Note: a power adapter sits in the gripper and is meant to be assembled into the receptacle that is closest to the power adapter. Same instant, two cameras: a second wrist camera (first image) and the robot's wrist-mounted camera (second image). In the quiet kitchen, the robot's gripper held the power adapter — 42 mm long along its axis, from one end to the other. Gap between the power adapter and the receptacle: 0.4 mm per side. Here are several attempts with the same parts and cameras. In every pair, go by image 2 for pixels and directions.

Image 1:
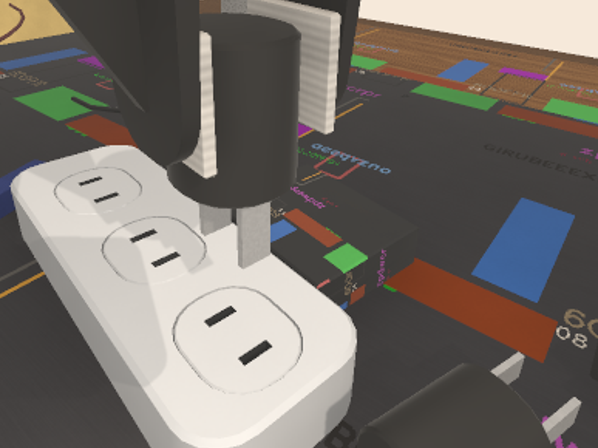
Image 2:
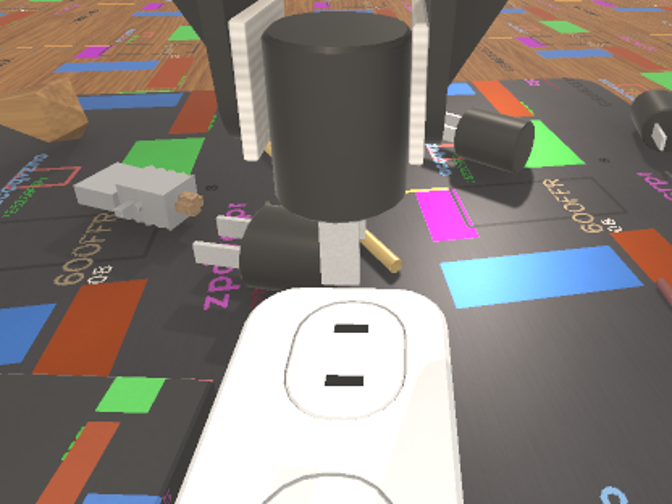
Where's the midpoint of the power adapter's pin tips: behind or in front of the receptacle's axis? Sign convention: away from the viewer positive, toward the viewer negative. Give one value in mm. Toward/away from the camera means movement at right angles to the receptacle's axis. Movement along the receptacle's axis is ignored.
0.0
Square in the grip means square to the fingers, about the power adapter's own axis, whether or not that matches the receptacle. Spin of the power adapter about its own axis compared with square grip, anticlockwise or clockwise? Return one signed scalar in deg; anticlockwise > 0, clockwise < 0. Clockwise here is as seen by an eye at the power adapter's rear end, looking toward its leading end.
0.0
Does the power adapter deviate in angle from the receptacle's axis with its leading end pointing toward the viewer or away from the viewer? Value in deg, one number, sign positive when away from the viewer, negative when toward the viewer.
0.0
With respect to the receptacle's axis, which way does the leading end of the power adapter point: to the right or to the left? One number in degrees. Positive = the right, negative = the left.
0.0
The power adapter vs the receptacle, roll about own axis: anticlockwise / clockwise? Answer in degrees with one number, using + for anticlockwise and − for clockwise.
0.0
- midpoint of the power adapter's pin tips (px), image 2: (345, 259)

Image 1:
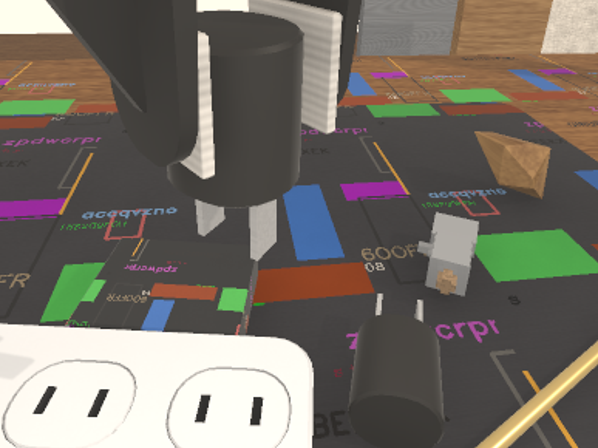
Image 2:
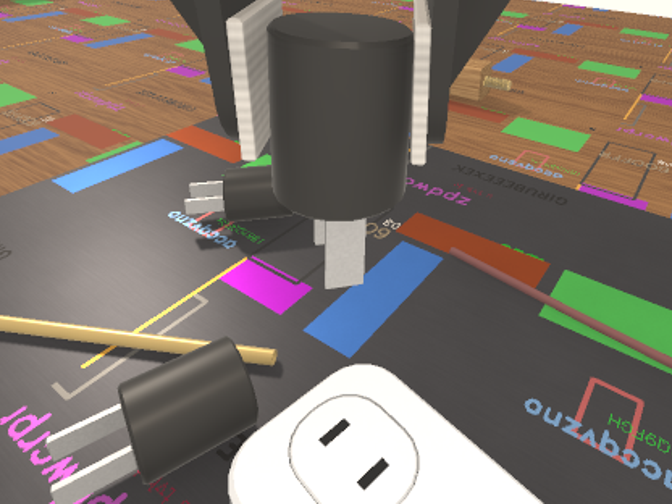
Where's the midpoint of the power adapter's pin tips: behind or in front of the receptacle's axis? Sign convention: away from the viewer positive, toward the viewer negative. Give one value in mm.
2.1
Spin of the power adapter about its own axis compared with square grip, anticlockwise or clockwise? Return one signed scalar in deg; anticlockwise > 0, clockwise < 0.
17.2
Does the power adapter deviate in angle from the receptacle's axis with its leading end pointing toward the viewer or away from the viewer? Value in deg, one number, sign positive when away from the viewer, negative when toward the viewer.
-2.2
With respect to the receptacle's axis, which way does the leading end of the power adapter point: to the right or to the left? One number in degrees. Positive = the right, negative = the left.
-2.8
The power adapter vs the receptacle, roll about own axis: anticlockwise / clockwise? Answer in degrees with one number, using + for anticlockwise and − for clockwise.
-28.8
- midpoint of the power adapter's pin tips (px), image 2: (337, 262)

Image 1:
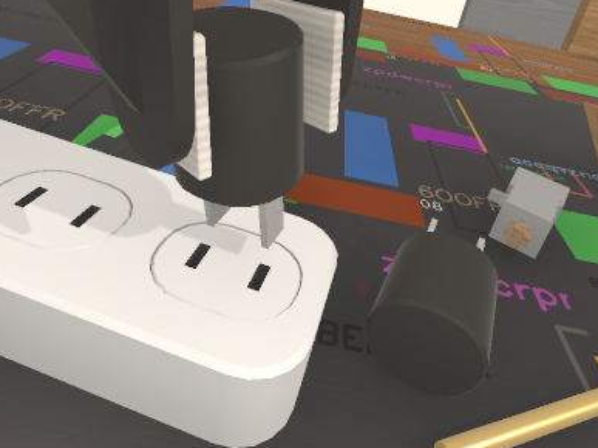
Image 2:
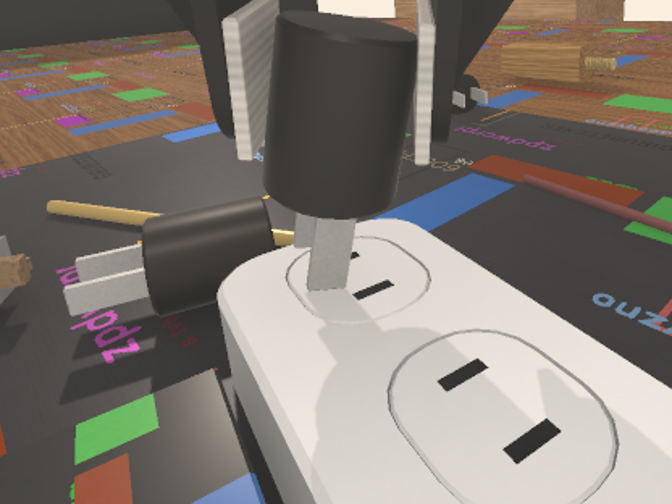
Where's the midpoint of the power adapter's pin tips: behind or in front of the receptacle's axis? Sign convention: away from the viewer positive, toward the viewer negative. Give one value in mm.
-2.5
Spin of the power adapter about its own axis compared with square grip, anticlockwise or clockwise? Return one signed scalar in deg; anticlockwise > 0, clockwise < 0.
21.4
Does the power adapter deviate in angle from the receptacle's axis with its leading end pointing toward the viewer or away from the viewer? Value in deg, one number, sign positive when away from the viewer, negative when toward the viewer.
4.3
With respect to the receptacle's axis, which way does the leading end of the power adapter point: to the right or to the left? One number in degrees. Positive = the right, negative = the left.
-12.6
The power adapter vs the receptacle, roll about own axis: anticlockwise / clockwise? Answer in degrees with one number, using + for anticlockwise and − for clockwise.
-11.2
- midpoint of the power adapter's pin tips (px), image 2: (317, 265)

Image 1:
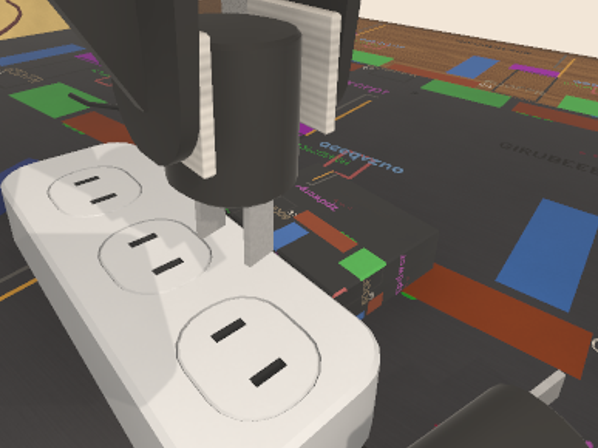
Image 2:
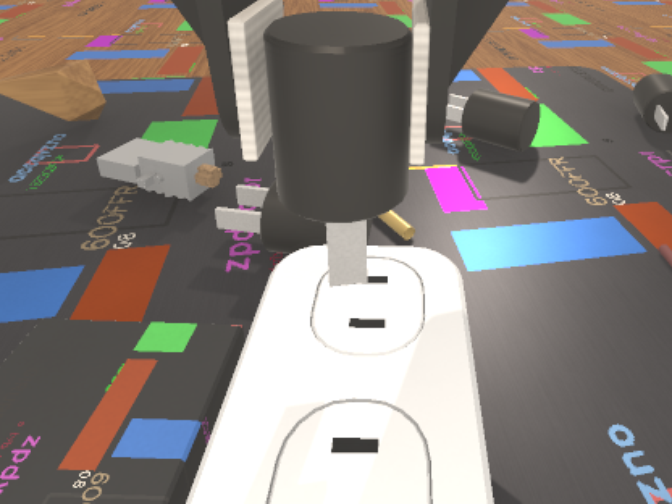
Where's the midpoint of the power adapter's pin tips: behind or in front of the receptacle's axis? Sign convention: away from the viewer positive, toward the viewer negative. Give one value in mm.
-8.4
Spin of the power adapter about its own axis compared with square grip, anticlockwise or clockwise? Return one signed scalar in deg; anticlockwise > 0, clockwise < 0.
10.4
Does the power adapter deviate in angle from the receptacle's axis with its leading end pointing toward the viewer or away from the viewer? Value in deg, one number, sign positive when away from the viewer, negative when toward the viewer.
0.0
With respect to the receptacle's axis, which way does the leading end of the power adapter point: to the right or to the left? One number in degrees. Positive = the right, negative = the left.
0.0
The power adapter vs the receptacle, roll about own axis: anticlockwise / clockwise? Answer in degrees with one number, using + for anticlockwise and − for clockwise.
10.4
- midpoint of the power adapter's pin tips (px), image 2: (345, 259)

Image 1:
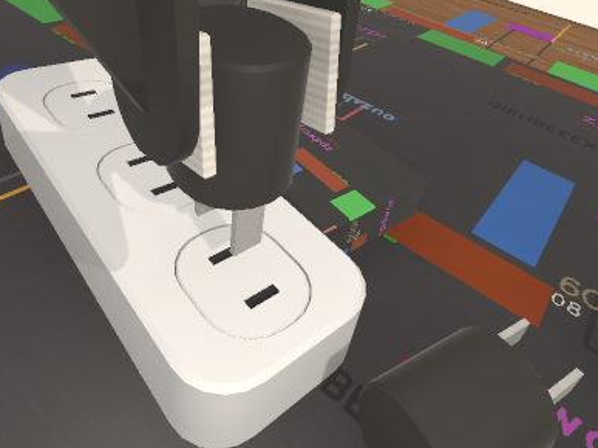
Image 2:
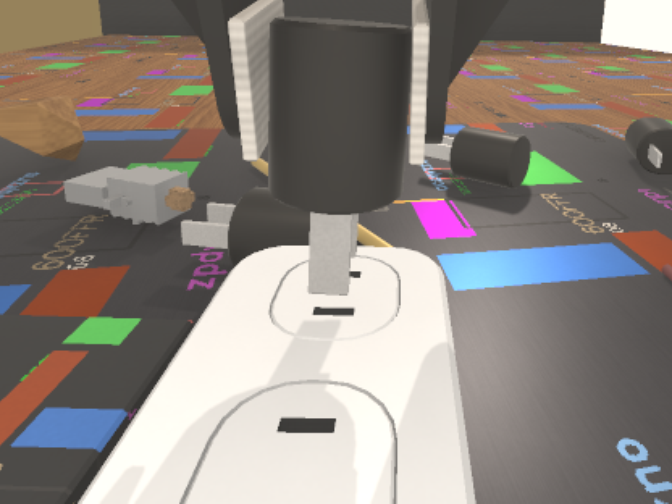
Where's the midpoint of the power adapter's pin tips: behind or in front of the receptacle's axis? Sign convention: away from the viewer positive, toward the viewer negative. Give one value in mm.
-6.4
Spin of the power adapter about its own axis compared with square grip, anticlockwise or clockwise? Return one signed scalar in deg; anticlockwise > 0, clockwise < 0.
0.0
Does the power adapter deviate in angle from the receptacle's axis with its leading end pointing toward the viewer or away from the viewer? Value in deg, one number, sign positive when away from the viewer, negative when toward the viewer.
0.0
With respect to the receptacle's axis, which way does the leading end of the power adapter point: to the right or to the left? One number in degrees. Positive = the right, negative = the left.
-2.5
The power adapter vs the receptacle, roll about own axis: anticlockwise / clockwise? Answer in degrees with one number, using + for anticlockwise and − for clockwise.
0.0
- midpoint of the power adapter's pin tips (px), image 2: (334, 273)

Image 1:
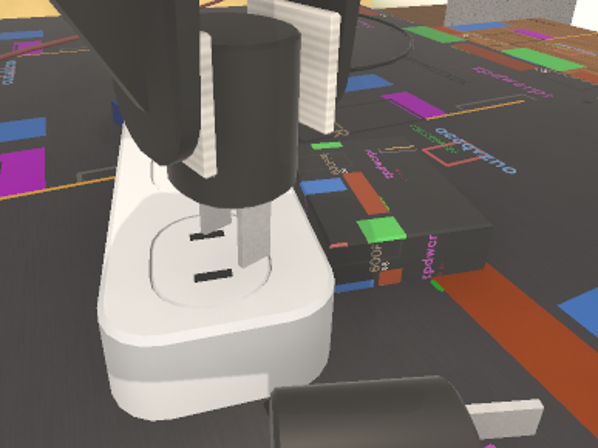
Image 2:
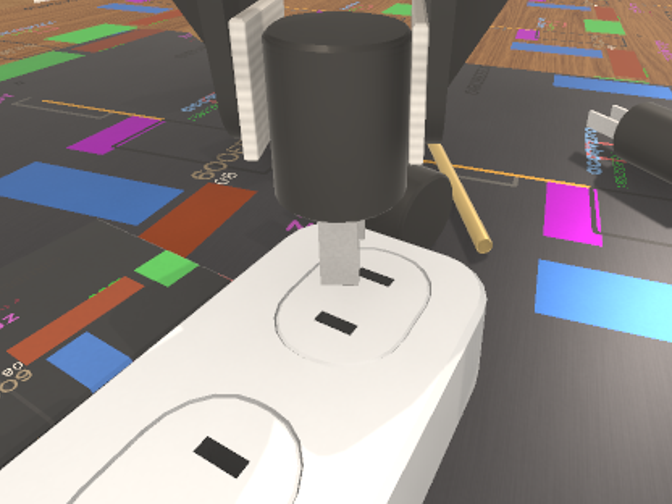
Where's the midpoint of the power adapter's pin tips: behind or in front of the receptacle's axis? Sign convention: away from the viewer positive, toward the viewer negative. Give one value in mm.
5.3
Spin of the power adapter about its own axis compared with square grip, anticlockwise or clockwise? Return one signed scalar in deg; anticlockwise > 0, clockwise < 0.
0.0
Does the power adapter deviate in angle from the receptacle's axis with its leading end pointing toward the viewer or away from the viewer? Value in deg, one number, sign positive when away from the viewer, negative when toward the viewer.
-0.2
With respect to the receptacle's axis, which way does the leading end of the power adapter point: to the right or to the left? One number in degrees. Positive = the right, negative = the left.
-0.2
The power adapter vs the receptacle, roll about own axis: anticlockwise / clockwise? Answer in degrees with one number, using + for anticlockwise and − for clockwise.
26.8
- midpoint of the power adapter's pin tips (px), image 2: (344, 259)
